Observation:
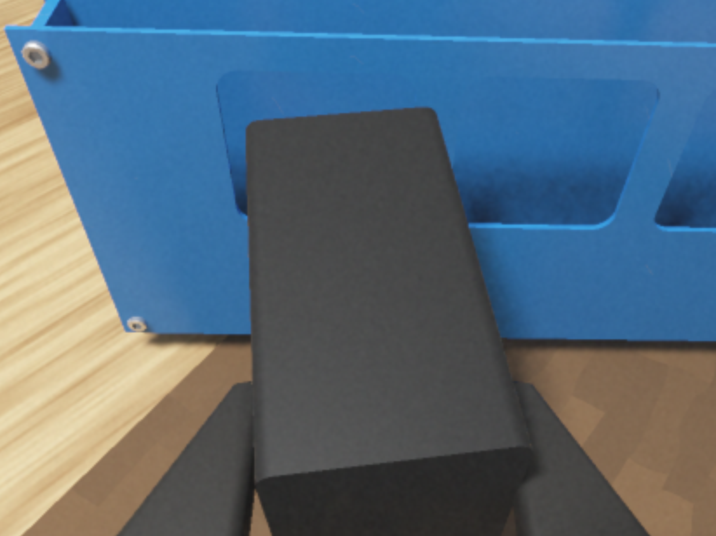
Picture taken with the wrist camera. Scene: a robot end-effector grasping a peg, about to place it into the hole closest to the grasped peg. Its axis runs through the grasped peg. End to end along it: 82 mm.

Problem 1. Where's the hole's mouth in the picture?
x=319, y=156
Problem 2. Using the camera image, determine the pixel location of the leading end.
x=345, y=186
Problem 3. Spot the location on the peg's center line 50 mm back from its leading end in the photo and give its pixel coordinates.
x=371, y=361
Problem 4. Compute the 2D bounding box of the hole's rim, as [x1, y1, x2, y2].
[212, 69, 417, 226]
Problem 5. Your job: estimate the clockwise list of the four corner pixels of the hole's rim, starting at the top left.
x=212, y=69, x=417, y=74, x=406, y=226, x=238, y=223
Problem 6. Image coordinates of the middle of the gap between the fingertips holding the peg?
x=383, y=389
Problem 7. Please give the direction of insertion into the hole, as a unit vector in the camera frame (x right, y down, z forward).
[0.00, -0.77, 0.64]
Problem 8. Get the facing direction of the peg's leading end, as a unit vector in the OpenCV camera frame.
[-0.13, -0.80, 0.59]
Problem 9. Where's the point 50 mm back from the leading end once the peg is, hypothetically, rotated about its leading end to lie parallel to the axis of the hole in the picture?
x=337, y=354
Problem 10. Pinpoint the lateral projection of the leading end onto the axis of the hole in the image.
x=316, y=197
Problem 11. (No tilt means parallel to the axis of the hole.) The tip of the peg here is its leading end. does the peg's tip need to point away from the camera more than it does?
yes
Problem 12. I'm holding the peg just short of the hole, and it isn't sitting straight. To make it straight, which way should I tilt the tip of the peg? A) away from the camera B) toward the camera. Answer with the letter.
A
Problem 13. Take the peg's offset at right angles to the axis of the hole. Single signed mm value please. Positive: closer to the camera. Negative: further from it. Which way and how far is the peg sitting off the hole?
4
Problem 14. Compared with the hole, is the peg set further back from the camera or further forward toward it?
Further forward
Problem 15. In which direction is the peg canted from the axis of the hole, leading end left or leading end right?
Left
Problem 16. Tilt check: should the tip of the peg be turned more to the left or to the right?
right
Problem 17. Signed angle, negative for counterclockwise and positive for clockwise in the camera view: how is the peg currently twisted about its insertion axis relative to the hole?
-2°
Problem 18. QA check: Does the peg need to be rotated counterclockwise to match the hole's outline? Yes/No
No
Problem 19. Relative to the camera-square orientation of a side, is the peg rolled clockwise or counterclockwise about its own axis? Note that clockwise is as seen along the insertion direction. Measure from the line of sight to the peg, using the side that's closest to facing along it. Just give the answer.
Clockwise
